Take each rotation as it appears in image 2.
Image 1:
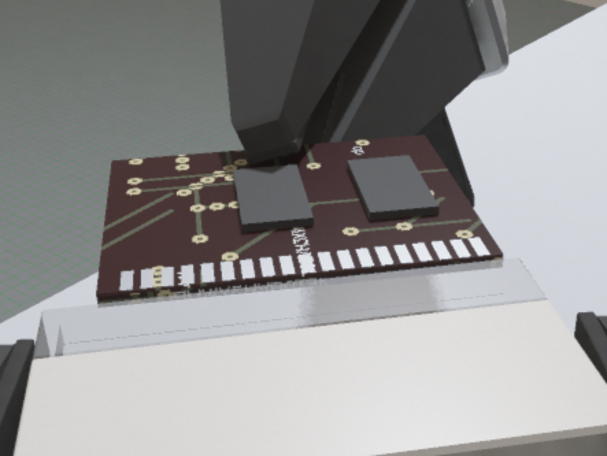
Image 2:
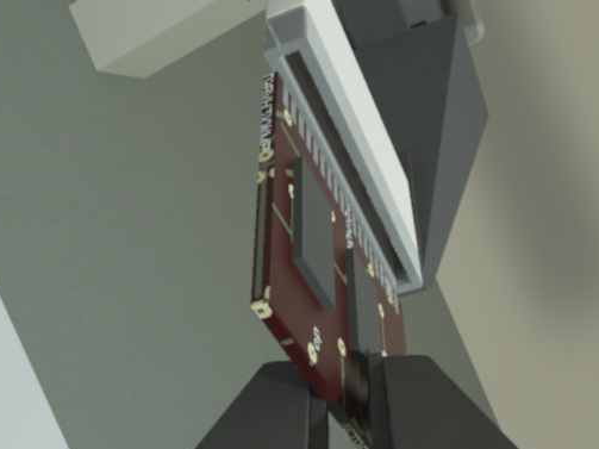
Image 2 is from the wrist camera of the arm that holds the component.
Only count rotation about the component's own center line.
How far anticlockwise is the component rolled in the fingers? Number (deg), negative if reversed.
+20
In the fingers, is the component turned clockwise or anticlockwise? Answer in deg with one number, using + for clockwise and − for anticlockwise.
-20
